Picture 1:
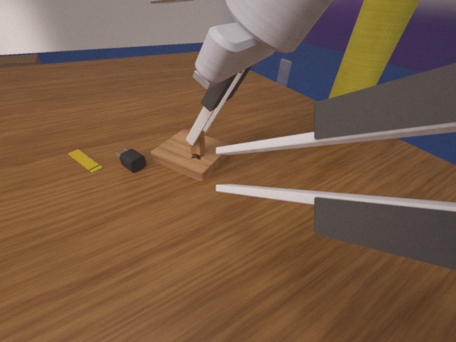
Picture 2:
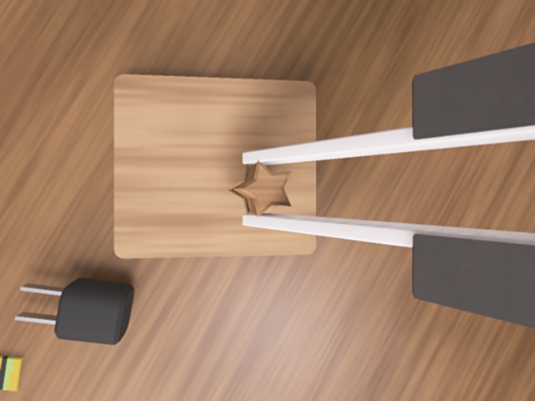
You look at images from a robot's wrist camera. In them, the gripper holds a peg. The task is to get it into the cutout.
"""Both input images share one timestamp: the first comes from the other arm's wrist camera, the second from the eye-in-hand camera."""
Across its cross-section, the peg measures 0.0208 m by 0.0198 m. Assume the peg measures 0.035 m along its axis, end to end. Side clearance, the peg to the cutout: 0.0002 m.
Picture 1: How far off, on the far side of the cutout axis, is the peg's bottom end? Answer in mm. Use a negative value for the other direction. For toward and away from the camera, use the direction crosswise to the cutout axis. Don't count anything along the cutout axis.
0
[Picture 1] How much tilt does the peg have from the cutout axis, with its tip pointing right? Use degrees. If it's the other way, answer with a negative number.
0
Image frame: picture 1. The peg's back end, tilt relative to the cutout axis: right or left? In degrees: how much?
0°
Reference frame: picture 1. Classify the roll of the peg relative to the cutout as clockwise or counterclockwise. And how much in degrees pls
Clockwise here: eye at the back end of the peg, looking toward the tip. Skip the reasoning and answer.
0°
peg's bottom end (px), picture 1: (197, 151)
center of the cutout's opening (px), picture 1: (197, 155)
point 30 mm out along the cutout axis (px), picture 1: (196, 137)
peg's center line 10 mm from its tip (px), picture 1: (197, 145)
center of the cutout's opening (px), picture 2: (255, 189)
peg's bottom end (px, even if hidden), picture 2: (257, 189)
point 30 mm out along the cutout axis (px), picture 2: (263, 189)
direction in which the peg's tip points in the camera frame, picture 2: [-0.12, 0.00, 0.99]
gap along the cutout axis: 6 mm
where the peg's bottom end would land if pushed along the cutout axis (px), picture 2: (255, 189)
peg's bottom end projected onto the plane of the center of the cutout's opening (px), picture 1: (197, 155)
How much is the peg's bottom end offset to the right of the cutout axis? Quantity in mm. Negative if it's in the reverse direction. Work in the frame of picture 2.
0
